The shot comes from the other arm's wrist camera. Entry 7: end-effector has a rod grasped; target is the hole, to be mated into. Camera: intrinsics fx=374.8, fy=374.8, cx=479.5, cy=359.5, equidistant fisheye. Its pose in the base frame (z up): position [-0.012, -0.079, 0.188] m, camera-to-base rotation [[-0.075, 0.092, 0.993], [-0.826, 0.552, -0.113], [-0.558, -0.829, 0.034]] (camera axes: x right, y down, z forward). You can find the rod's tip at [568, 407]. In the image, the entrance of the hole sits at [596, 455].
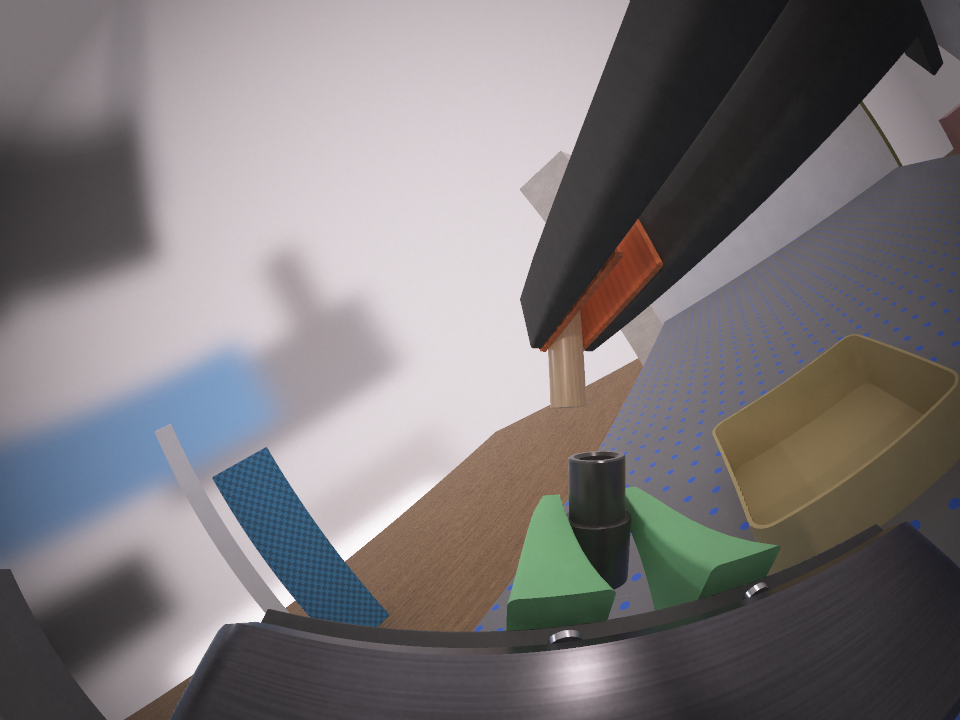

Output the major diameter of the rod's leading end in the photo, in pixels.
36

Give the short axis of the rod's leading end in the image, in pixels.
1

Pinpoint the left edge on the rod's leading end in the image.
[550, 408]

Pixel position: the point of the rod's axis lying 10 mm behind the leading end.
[566, 368]

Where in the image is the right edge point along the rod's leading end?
[586, 406]

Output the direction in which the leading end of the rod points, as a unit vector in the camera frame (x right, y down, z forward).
[0.02, 0.99, -0.17]

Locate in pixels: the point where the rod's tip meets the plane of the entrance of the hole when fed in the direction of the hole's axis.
[570, 454]

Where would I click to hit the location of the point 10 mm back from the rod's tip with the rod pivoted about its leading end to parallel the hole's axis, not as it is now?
[566, 368]

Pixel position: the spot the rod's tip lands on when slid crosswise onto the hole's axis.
[594, 406]

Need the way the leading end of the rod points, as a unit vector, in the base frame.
[-0.08, 0.55, -0.83]

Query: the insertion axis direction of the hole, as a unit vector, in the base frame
[0.00, 0.52, -0.86]

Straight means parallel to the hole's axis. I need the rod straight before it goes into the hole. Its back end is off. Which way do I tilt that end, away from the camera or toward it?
Toward the camera.

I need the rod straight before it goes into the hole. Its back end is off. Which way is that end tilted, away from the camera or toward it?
Away from the camera.

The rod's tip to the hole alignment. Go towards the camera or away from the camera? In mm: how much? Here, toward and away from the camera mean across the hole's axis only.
4 mm towards

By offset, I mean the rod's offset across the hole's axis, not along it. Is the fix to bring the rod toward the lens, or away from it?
Toward the lens, 4 mm.

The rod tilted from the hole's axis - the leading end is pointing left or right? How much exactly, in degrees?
0 deg

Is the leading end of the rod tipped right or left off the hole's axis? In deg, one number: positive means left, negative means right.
0
